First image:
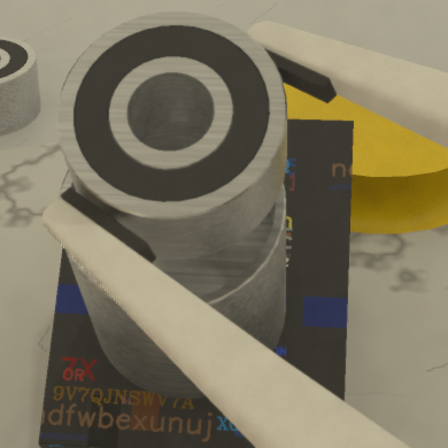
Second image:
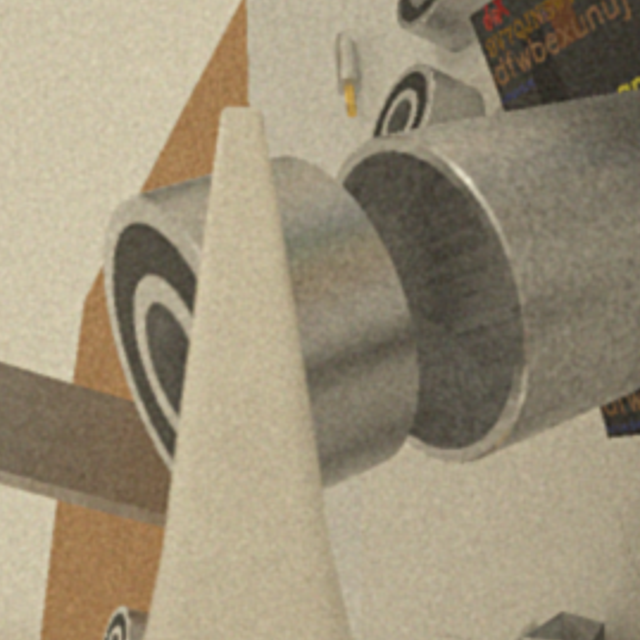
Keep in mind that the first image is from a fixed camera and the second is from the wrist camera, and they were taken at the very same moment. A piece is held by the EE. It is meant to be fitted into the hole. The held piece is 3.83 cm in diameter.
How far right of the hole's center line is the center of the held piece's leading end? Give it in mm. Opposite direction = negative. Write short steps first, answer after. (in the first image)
Leading end at (178, 158), hole at (170, 204)
Gap along the axis ≈ 14.9 mm
Pushed straight in, it lands at (183, 195)
Its miss has a component of 14.8 px right
Scale that way ≈ 5.33 px/mm
Offset = 14.8 / 5.33 = 2.8 mm
Answer: 2.8

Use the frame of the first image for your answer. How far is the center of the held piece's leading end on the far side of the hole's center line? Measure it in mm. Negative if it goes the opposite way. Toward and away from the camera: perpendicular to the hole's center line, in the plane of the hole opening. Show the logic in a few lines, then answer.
The first image: leading end at (178, 158), hole at (170, 204)
The second image: leading end at (316, 314), hole at (411, 303)
Let g be the gap along the axis, d the offset away from the first image's camera, and s the offset to the right in the first image
s ≈ 2.8 mm
In the first image it looks 7.7 mm out along the axis: 0.44 g + 0.9 d - 0.01 s = 7.7
In the second image it looks 11.1 mm out along the axis: 0.83 g + 0.14 d - 0.54 s = 11.1
Solving: g = 15.0 mm, d = 1.3 mm
Answer: 1.3

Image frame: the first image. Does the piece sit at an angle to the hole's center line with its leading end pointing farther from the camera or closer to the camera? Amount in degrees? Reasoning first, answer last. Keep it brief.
If it were straight, the piece would be seen about 28° from end-on
It's seen about 25° from end-on
Its rear end leans 28 - 25 = 3° closer to the camera, so its leading end points farther from the camera
Answer: 3° farther
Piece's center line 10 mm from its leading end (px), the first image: (174, 134)
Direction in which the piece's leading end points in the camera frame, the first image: [0.14, 0.35, 0.93]
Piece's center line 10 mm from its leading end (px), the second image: (242, 340)
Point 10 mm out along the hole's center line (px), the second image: (346, 323)
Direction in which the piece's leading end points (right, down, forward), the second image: [0.86, -0.29, 0.41]
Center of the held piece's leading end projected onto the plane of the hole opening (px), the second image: (416, 285)

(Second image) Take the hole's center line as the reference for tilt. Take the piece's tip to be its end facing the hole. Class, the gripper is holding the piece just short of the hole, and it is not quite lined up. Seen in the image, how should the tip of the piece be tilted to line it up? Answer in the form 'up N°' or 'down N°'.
down 3°

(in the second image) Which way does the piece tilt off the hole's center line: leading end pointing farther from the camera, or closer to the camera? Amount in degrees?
0°

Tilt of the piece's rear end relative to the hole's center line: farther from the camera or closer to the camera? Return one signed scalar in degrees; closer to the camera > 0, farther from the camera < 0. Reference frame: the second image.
0
